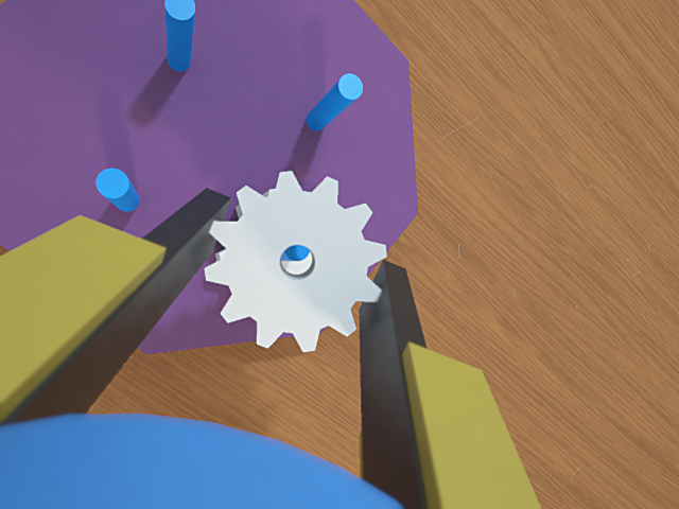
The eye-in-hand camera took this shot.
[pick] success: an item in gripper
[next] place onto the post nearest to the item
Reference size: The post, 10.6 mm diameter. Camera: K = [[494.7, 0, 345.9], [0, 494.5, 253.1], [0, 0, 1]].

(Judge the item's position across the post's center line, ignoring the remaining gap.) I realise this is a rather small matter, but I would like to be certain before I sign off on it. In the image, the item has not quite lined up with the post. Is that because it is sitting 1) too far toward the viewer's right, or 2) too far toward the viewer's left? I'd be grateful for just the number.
2
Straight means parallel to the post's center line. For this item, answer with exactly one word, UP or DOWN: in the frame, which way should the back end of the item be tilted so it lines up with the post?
UP
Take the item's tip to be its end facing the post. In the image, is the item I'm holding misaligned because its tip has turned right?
Yes
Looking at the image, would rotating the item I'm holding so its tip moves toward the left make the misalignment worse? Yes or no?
No
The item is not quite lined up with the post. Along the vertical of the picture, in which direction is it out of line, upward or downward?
Downward
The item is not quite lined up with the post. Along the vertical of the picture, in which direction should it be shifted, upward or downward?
Upward
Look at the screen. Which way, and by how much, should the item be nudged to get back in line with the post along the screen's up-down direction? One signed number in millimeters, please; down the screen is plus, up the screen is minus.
-4.2 mm
